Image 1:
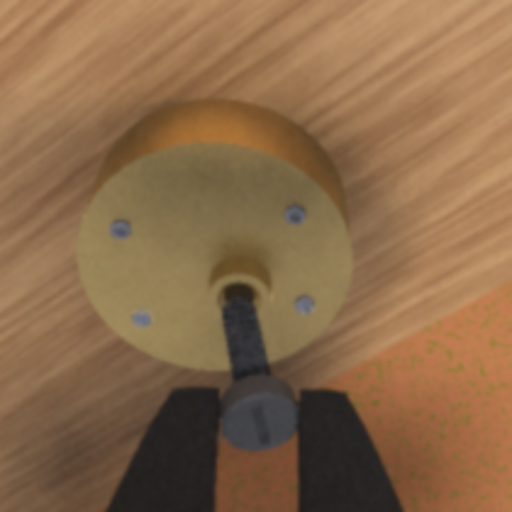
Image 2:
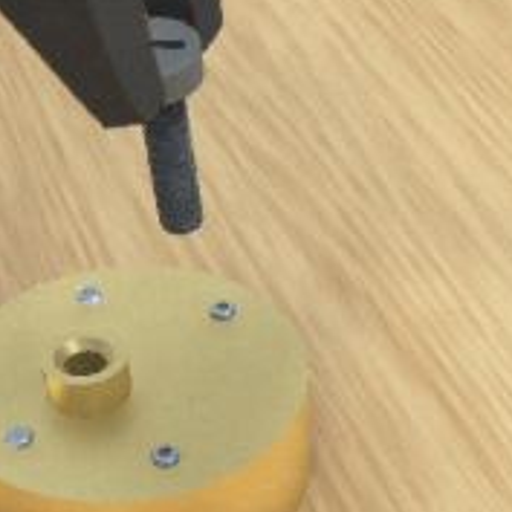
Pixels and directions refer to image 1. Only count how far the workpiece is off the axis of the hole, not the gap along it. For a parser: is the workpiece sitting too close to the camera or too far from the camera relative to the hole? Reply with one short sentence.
It is too close to the camera.

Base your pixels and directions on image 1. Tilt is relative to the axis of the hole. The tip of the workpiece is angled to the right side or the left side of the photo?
It is angled to the left side.

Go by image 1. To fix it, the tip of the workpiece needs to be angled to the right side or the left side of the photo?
It needs to be angled to the right side.
